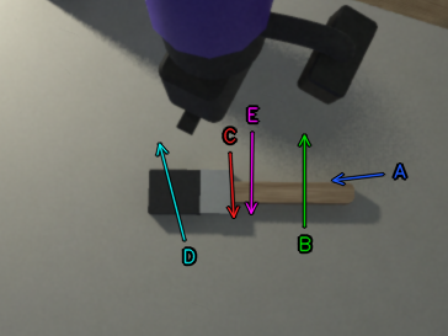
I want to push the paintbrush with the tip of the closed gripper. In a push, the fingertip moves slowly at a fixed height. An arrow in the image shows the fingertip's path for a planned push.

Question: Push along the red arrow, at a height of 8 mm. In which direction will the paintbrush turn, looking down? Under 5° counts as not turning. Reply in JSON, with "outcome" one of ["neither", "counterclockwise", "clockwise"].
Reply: {"outcome": "counterclockwise"}
